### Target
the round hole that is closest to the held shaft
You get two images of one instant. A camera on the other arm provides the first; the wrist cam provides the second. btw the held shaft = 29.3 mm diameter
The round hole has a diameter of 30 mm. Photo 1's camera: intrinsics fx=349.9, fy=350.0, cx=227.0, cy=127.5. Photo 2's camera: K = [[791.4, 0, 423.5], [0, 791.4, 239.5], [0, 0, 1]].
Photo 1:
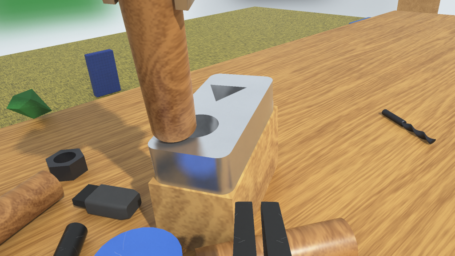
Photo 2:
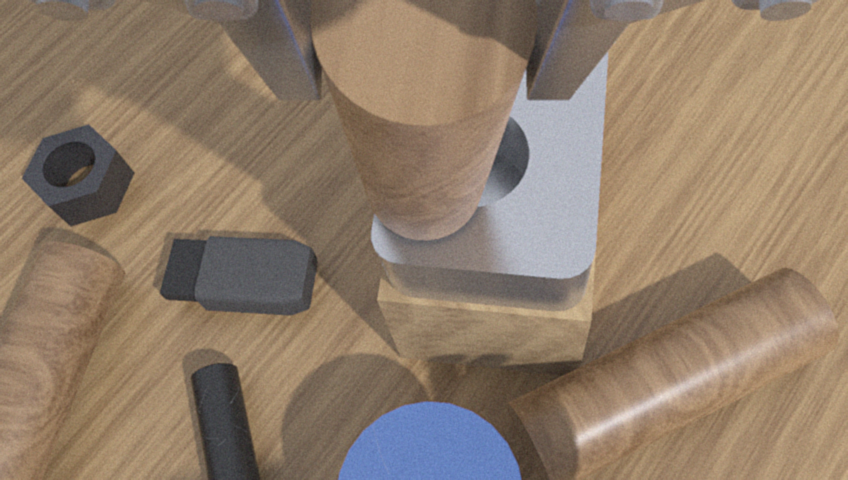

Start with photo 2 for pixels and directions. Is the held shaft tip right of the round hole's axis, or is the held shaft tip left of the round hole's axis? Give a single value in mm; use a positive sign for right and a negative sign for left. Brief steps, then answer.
Tip at x=424, y=182, round hole at x=471, y=154
Gap along the axis ≈ 5.4 mm
Pushed straight in, it lands at x=426, y=191
Its miss has a component of 51.0 px left
Scale that way ≈ 3.88 px/mm
Offset = 51.0 / 3.88 = 13.1 mm
So: -13.1

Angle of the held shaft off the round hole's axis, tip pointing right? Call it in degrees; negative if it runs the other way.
-4

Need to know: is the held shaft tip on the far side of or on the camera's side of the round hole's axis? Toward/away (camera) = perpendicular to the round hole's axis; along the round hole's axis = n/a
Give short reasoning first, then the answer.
Photo 2: tip at x=424, y=182, round hole at x=471, y=154
Photo 1: tip at x=174, y=125, round hole at x=196, y=125
Let g be the gap along the axis, d the offset away from photo 2's camera, and s the offset to the right in photo 2
s ≈ -13.1 mm
In photo 2 it looks -5.4 mm out along the axis: 0.47 g + 0.88 d + 0.06 s = -5.4
In photo 1 it looks 2.0 mm out along the axis: 0.86 g + 0.49 d - 0.1 s = 2.0
Solving: g = 5.4 mm, d = -8.2 mm
So: Camera's side

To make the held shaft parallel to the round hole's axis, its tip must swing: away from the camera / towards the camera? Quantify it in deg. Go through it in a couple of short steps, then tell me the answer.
If it were straight, the held shaft would be seen about 27° from end-on
It's seen about 13° from end-on
Its rear end leans 27 - 13 = 14° towards the camera, so its tip points away from the camera
So: Towards, 14°

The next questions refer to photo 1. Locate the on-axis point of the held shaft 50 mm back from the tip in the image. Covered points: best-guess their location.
x=162, y=61

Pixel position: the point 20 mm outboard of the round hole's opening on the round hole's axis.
x=192, y=98

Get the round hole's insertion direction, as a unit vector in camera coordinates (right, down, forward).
[0.08, 0.85, 0.52]

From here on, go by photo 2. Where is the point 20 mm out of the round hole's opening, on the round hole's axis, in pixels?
x=466, y=114

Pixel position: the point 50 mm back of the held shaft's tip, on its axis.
x=424, y=123

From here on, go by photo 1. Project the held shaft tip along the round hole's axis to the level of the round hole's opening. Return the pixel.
x=175, y=132

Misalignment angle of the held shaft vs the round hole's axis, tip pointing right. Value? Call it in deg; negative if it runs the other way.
-1

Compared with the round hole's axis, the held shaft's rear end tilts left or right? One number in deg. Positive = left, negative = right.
-1
